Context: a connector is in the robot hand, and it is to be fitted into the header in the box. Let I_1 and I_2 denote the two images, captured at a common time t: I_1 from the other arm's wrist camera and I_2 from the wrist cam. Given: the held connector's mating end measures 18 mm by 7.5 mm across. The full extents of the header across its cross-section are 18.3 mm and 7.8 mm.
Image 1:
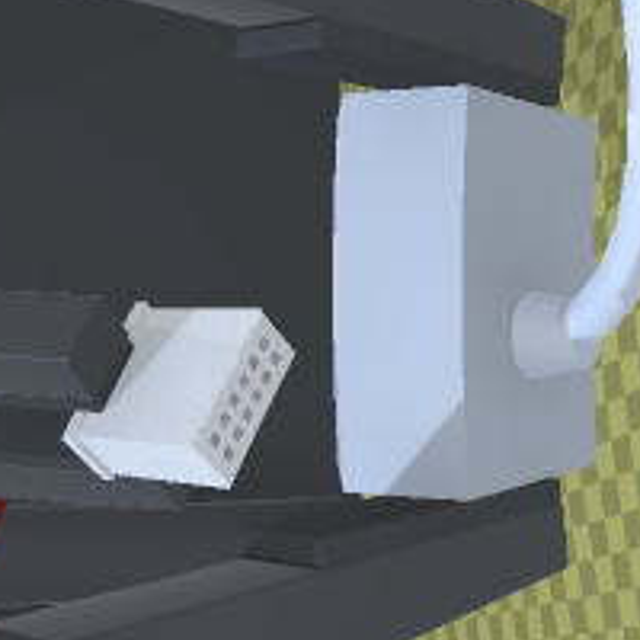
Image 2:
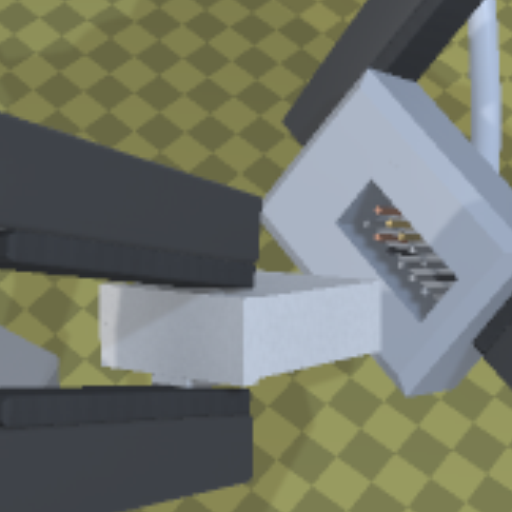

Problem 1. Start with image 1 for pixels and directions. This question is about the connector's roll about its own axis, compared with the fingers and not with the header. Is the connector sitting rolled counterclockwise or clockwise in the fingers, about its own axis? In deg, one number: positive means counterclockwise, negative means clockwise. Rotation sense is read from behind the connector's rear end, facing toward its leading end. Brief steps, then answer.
Across its leading end, its midline runs from x=211, y=468 to x=280, y=331
Square in the fingers, that would run from x=208, y=465 to x=282, y=334
So it's rolled about 3° clockwise
=> -3
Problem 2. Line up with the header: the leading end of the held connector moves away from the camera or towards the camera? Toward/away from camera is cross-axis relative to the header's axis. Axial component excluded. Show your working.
Image 1: leading end at x=245, y=398, header at x=397, y=333
Image 2: leading end at x=316, y=309, header at x=395, y=250
Let g be the gap along the axis, d the offset away from image 1's camera, and s the offset downward in image 1
s ≈ 7.0 mm
In image 1 it looks 17.7 mm out along the axis: 0.82 g - 0.58 d + 0.02 s = 17.7
In image 2 it looks 8.6 mm out along the axis: 0.49 g + 0.53 d - 0.69 s = 8.6
Solving: g = 23.8 mm, d = 3.4 mm
=> towards
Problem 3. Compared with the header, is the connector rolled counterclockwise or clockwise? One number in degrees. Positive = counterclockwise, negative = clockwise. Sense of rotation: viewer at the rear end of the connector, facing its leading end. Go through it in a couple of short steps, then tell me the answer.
Across its leading end, its midline runs from x=211, y=468 to x=280, y=331
Matched to the header, that would run from x=250, y=483 to x=243, y=312
So it's rolled about 41° counterclockwise
=> 41
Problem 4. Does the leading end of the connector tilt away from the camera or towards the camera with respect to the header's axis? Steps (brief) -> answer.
Leading end at x=245, y=398
20 mm back along its center line: x=139, y=391
If it were straight, that would be at x=128, y=392
The difference has a component of 11.4 px away from the camera
At about 5.71 px/mm, that's 11.4 / 5.71 = 2.0 mm
Its rear end leans asin(2.0 / 20) = 6° that way, so its leading end points towards the camera
=> towards
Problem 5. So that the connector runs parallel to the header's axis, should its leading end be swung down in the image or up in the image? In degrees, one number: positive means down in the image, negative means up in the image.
0
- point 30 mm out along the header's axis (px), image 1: x=188, y=329
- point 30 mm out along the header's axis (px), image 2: x=262, y=243
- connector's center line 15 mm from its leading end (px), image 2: x=230, y=323
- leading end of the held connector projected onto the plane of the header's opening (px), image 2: x=416, y=305
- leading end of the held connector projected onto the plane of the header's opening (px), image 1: x=414, y=405
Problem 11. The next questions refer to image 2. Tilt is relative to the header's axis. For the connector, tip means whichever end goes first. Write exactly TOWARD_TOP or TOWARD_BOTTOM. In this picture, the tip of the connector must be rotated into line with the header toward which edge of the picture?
TOWARD_BOTTOM
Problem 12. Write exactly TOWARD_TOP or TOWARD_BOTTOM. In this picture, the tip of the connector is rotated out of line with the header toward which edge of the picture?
TOWARD_TOP
